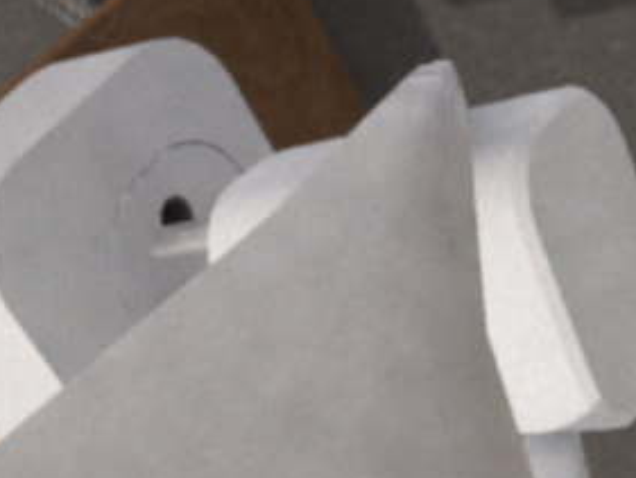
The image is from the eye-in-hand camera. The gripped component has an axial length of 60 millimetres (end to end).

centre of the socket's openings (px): (211, 272)
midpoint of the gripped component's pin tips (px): (190, 310)
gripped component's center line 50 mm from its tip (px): (522, 265)
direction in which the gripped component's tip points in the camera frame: [-0.79, 0.16, 0.59]
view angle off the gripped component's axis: 45 degrees
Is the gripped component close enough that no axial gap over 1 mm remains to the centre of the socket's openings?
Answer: no
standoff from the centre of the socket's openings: 6.2 mm
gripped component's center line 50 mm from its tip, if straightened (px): (516, 296)
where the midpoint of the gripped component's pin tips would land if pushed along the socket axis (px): (158, 312)
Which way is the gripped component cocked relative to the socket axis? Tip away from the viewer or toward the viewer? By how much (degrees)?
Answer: toward, 2 degrees
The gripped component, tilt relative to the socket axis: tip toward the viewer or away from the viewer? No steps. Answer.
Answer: toward
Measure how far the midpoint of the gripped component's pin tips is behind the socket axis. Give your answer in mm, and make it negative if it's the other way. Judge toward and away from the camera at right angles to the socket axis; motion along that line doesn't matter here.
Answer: -9.8
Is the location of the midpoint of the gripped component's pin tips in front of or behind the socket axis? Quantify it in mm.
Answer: in front, 9.8 mm
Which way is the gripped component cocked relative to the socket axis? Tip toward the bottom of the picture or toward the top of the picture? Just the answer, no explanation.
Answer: down
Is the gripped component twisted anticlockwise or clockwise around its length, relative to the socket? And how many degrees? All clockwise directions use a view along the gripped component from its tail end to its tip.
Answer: clockwise, 12 degrees
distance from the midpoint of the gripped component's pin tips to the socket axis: 10.9 mm
